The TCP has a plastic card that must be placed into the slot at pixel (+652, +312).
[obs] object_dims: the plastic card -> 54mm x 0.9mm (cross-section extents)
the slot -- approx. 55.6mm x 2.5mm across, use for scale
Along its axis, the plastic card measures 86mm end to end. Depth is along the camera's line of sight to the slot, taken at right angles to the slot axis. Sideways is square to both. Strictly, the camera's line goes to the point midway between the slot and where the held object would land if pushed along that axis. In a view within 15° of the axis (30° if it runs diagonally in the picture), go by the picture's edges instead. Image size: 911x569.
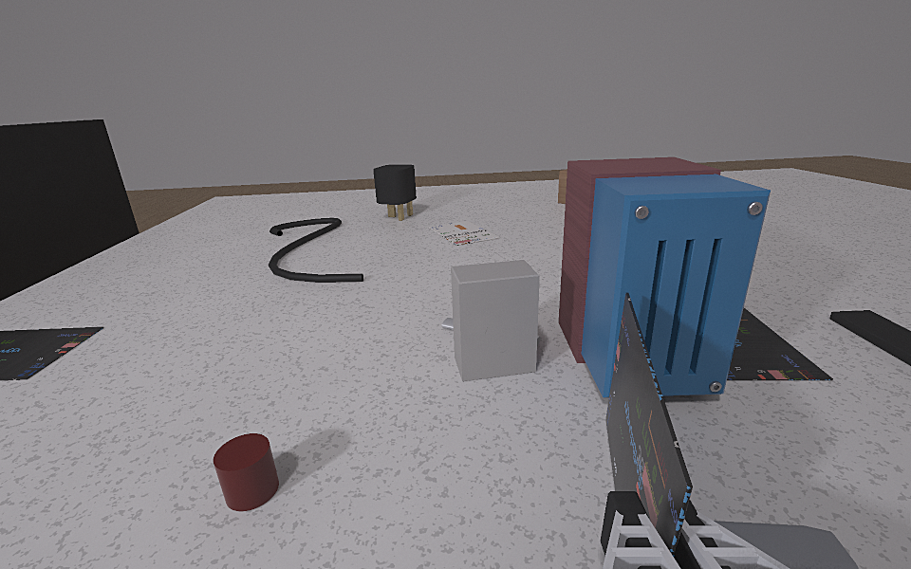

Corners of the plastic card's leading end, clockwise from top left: (625, 295), (627, 296), (608, 416), (606, 415)
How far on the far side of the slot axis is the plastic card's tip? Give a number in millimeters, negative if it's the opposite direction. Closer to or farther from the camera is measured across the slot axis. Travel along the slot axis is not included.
3
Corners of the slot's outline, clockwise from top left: (659, 241), (666, 240), (646, 375), (640, 376)
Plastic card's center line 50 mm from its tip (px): (636, 457)
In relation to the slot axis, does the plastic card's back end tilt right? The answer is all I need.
No
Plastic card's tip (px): (616, 359)
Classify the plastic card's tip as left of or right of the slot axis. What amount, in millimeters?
Left, 20 mm
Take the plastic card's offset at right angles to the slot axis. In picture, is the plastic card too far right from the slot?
No
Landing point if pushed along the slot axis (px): (609, 347)
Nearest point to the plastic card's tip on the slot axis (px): (662, 323)
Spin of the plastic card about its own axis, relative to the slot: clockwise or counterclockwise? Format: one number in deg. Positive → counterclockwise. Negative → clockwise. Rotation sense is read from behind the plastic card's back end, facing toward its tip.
-2
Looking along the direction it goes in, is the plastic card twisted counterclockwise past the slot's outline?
No.
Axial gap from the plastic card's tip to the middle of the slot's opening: 8 mm
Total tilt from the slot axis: 13°
